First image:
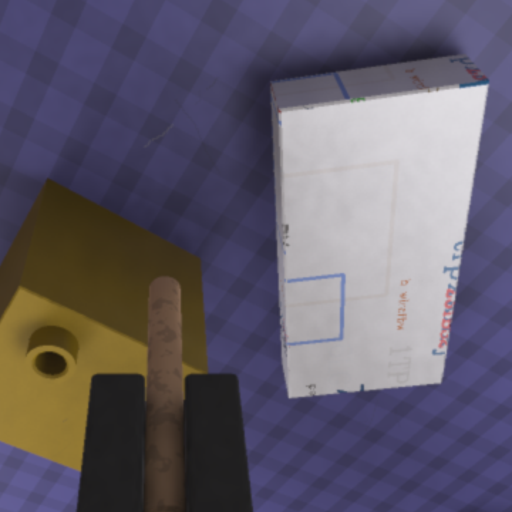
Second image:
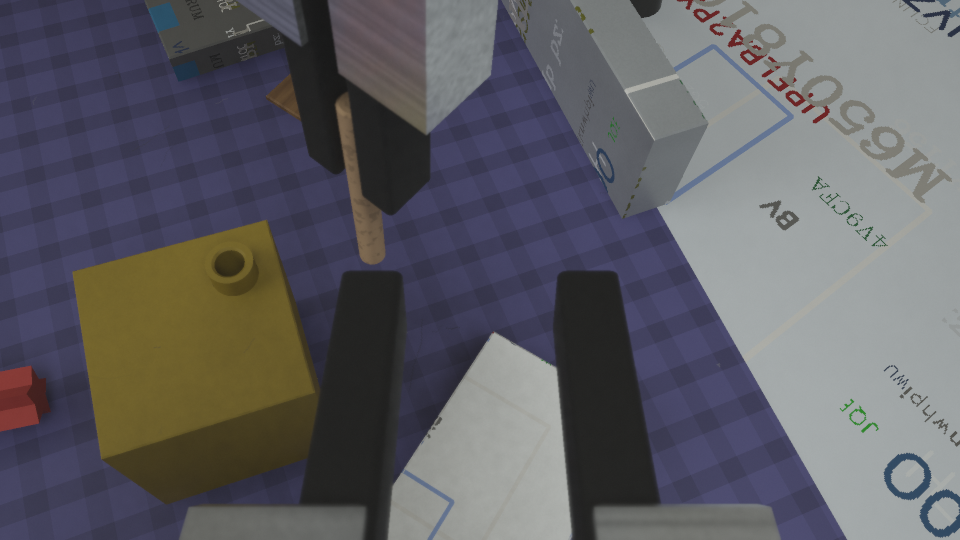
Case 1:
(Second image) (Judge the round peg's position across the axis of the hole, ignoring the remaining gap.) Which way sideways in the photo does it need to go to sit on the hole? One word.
left
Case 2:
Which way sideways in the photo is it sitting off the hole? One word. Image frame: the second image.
right
